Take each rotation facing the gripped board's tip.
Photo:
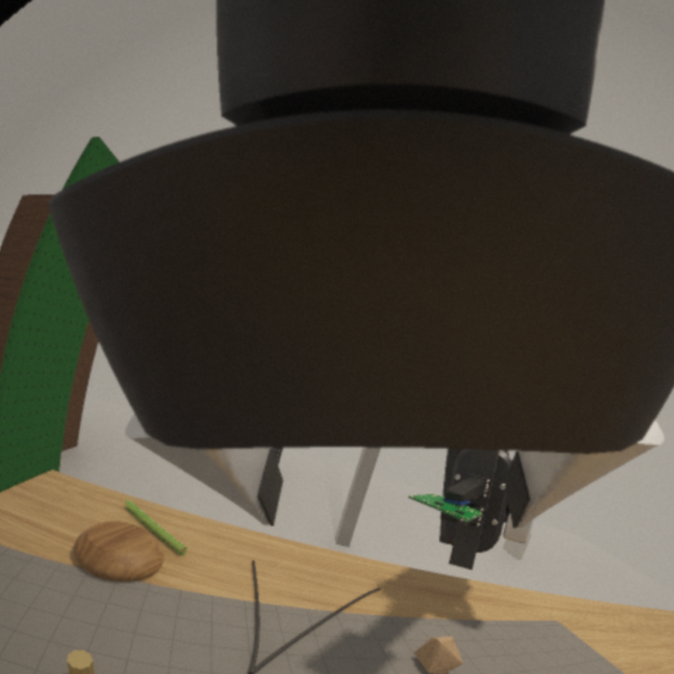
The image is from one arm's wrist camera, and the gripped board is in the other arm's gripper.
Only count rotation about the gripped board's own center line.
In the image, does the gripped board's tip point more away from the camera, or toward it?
toward
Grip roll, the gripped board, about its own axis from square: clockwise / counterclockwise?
clockwise
